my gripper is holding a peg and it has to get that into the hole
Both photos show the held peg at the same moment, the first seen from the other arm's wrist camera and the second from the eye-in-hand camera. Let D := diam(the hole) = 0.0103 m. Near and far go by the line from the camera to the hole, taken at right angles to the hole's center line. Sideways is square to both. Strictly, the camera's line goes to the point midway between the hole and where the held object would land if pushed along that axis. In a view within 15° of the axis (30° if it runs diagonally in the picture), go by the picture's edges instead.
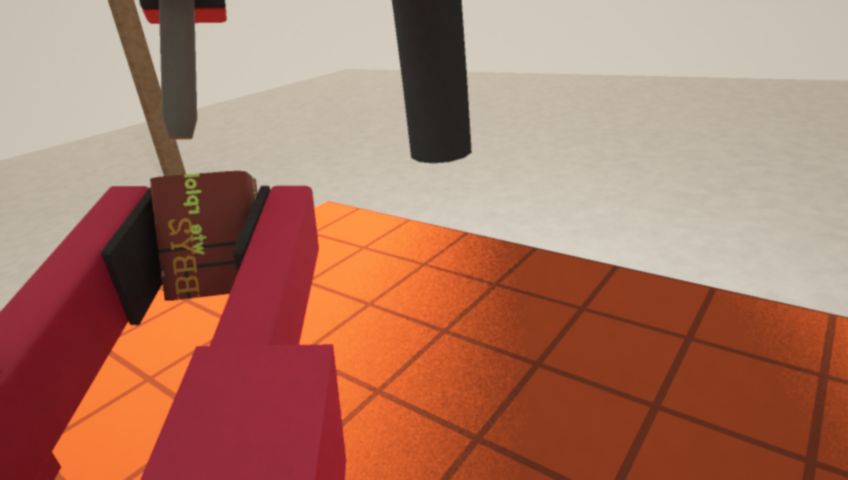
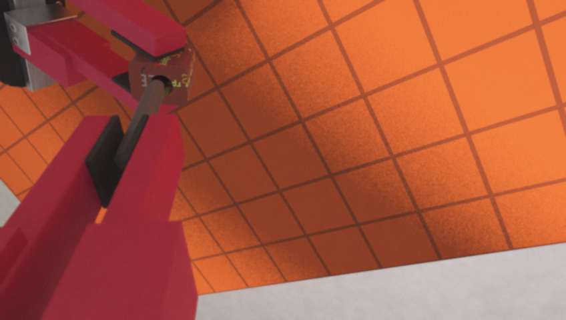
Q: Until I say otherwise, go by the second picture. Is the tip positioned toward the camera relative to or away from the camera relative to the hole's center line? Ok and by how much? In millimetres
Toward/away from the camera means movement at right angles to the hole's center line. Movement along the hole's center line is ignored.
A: toward, 5.8 mm

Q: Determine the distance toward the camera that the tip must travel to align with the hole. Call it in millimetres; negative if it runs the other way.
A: -5.8

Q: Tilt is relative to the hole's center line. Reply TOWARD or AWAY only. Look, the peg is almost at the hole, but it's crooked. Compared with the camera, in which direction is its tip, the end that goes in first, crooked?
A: TOWARD

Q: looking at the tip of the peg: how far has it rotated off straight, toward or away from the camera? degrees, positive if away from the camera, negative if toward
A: -5°
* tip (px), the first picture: (180, 138)
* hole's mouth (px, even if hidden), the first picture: (210, 179)
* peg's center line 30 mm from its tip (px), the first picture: (177, 11)
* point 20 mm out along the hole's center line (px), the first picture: (200, 96)
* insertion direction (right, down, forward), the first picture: [0.10, 0.99, 0.03]
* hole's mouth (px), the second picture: (161, 85)
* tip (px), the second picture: (157, 85)
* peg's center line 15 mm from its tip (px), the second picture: (149, 105)
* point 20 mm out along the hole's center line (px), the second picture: (151, 108)
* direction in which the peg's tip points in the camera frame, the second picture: [-0.02, -0.69, 0.72]
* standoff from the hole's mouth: 10.6 mm
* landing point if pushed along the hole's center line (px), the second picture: (162, 74)
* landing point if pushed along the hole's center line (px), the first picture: (185, 182)
